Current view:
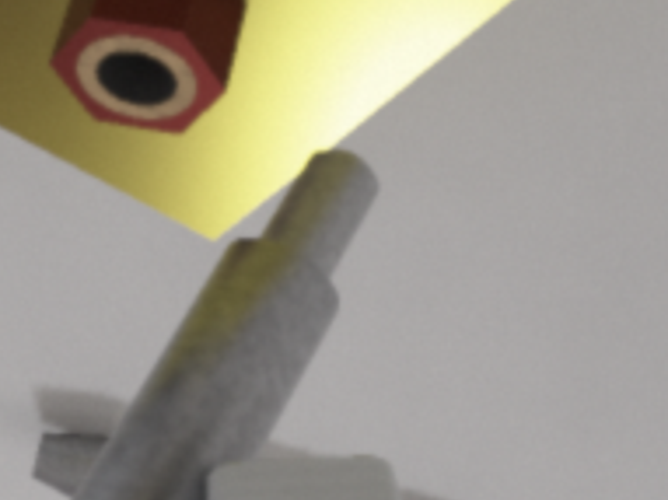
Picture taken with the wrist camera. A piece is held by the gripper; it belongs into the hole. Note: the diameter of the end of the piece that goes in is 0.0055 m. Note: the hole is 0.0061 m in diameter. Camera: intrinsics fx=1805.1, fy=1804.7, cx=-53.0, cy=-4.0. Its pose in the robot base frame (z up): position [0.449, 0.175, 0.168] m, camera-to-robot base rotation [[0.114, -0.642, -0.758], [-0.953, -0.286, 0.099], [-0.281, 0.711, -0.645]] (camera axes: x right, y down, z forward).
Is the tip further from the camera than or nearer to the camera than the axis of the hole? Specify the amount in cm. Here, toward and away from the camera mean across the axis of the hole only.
0.25 cm further
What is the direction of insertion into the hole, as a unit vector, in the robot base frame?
[0.00, 0.00, -1.00]
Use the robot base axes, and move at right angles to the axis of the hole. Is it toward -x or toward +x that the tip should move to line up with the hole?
+x
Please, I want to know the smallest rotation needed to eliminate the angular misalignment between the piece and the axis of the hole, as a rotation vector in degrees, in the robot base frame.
[15, 4, 0]
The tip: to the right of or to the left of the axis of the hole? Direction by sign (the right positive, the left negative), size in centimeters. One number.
1.60
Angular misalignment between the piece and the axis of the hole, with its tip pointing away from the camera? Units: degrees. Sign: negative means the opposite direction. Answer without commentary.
-2
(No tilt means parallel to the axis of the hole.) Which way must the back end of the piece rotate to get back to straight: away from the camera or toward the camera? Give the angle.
Toward the camera, 2°
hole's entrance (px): x=136, y=78
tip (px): x=347, y=167
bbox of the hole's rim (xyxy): [95, 49, 177, 105]
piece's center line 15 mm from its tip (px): x=255, y=325
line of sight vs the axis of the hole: 50°
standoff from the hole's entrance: 0.15 cm
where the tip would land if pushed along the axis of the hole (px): x=350, y=151
